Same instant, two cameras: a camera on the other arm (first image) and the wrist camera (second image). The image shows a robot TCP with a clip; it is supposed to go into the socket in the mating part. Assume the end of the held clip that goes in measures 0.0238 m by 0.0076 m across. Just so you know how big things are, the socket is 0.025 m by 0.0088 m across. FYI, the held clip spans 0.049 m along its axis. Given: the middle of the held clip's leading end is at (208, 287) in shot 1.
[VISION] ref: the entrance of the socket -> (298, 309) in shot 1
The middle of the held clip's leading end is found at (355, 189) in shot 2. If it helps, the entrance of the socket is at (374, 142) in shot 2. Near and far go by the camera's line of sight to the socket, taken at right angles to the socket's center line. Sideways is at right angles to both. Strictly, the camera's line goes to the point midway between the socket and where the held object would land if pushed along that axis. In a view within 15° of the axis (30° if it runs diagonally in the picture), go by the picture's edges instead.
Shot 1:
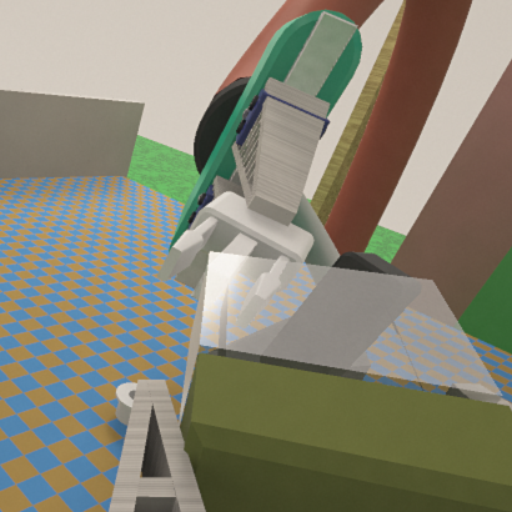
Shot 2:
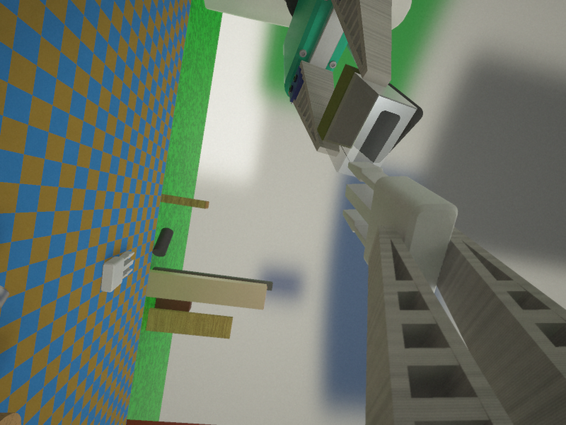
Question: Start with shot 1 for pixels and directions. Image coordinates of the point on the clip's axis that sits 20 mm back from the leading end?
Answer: (233, 259)
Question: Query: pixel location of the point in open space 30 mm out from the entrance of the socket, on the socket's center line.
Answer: (286, 239)
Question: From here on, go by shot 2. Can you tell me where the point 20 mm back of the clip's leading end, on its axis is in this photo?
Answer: (375, 210)
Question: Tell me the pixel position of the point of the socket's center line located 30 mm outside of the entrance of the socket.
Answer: (408, 186)
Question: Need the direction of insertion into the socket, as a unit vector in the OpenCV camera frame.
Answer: [-0.10, -0.65, 0.75]
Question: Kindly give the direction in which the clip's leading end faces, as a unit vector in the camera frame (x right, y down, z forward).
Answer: [-0.09, -0.41, 0.91]
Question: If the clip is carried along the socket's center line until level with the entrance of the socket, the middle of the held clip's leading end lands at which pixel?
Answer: (345, 170)
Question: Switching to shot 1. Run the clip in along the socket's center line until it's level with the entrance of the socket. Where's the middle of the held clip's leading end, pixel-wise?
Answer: (204, 323)
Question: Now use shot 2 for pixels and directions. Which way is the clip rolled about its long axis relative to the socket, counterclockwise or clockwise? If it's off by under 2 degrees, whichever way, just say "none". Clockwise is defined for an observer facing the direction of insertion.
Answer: Counterclockwise
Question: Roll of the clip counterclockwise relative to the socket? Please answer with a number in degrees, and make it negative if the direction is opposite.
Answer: 17
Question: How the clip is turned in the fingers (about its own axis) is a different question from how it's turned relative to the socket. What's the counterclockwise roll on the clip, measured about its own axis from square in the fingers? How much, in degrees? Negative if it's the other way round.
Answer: 0
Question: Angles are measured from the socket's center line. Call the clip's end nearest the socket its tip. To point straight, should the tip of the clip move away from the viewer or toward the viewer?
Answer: toward
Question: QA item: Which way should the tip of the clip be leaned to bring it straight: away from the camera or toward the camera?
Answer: The tip should be leaned 13° toward the camera.
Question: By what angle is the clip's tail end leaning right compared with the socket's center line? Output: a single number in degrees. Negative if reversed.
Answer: 9
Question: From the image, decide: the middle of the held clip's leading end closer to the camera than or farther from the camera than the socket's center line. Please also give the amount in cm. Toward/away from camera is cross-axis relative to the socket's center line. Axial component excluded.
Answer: 0.4 cm farther
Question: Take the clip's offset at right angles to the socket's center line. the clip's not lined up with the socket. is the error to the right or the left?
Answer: to the left
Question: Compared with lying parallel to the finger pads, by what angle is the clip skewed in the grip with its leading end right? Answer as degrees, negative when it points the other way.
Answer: -4
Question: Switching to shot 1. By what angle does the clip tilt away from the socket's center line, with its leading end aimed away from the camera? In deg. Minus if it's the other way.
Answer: -10
